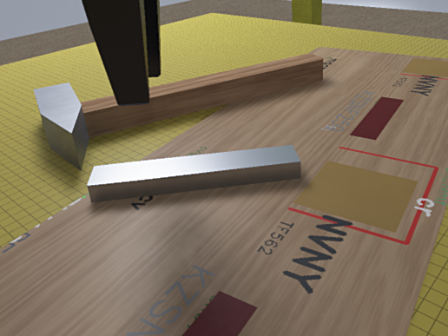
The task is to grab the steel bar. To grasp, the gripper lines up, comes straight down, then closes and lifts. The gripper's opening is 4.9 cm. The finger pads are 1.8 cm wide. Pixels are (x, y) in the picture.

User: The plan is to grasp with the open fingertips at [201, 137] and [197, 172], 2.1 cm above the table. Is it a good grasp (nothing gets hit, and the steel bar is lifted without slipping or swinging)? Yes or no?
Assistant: No
